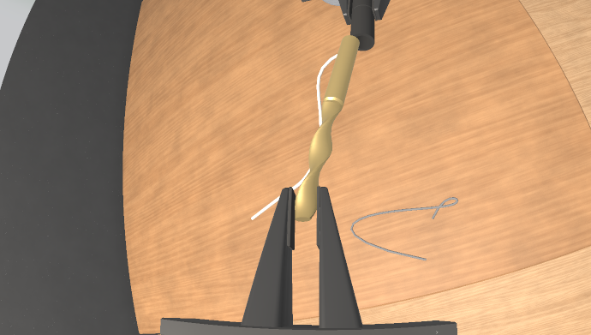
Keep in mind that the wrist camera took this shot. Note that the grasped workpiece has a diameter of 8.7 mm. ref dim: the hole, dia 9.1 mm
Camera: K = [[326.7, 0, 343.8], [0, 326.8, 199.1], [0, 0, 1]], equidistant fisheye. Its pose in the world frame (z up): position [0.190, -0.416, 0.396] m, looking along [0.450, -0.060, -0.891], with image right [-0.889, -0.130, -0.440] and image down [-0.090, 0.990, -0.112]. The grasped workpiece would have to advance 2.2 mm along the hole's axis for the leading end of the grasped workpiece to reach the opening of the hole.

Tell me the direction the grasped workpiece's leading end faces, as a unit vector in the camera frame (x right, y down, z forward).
[0.20, -0.92, 0.35]
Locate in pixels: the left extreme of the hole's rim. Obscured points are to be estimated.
(352, 41)
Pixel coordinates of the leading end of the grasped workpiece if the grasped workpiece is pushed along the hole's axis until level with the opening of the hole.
(351, 37)
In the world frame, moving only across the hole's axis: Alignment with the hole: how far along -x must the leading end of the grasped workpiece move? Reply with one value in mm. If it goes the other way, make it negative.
3.8
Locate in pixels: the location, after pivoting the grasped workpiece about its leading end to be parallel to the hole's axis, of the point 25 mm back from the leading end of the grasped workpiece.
(348, 78)
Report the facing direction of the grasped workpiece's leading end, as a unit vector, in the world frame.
[0.07, -0.95, -0.29]
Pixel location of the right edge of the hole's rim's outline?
(371, 42)
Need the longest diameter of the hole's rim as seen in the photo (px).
18
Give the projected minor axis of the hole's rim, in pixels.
13
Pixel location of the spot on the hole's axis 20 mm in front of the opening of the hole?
(361, 71)
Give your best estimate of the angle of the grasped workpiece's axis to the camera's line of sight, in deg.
42.3
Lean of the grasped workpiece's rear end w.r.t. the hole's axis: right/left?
Left
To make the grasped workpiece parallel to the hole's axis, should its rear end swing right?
Yes
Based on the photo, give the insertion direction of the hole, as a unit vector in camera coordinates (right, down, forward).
[0.06, -0.94, 0.34]
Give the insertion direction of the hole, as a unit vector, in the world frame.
[0.19, -0.96, -0.22]
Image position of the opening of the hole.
(362, 42)
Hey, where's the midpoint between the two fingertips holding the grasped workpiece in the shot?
(306, 190)
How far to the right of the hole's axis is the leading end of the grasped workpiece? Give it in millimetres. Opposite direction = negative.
-5.4
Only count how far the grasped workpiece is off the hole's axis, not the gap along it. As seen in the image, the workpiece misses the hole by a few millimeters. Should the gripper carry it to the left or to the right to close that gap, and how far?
To the right, 5.4 mm
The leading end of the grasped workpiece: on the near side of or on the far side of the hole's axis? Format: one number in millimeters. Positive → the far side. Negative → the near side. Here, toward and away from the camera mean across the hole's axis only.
-2.6
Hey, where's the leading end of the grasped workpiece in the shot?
(351, 40)
